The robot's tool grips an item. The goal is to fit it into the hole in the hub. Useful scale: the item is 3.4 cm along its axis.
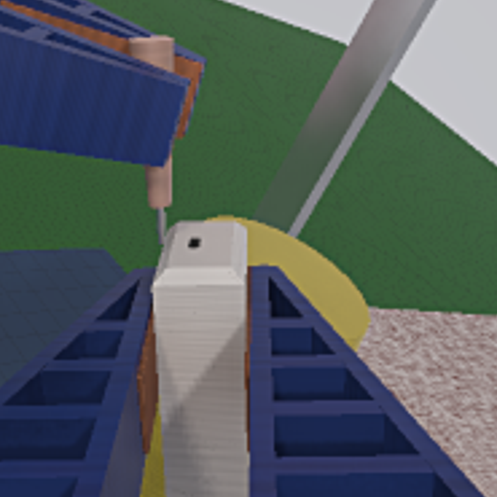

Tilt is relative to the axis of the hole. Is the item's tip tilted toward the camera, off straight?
Yes.

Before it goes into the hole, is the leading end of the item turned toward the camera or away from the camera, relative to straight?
toward

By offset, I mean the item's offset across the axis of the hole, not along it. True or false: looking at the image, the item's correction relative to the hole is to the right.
True

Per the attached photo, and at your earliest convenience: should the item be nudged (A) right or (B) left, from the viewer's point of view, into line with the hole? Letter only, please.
A

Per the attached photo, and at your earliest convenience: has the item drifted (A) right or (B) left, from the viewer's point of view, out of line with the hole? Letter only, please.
B
